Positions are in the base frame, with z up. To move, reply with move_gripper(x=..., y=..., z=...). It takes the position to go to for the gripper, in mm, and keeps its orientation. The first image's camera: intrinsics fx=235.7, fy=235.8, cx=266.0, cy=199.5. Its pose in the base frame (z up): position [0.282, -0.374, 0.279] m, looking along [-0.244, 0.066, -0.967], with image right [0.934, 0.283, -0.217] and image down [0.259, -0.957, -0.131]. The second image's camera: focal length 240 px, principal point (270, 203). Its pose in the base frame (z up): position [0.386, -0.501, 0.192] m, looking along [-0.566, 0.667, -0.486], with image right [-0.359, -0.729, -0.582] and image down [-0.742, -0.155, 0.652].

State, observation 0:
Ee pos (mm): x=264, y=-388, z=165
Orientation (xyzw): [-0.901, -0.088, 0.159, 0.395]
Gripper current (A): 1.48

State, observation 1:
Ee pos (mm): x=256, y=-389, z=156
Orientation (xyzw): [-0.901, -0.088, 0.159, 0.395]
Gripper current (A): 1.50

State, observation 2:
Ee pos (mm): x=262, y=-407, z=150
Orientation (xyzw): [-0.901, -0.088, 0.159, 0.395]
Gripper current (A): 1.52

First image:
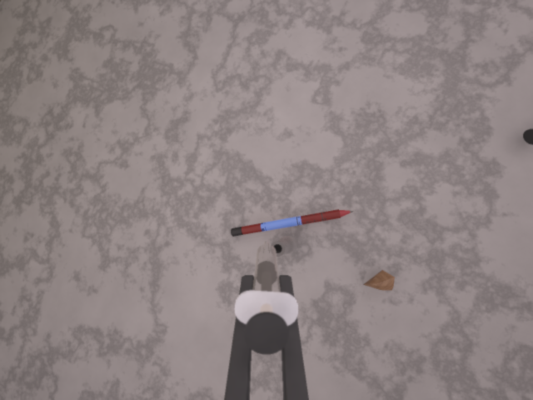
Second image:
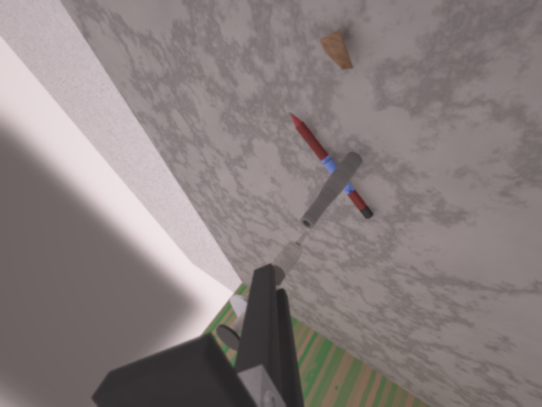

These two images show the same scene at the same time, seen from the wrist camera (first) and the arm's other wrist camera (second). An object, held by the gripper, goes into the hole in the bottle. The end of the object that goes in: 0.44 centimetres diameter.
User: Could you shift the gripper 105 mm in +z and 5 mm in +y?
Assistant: move_gripper(x=262, y=-402, z=255)

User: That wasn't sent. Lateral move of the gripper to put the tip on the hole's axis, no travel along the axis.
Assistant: move_gripper(x=271, y=-409, z=150)
